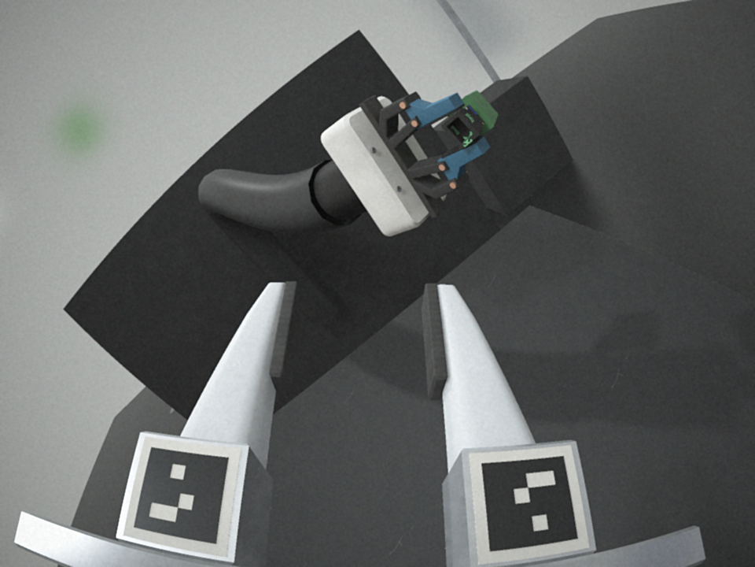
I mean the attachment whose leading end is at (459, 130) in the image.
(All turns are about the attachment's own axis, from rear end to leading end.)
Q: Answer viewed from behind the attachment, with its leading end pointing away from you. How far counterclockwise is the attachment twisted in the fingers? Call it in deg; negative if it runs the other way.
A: -11
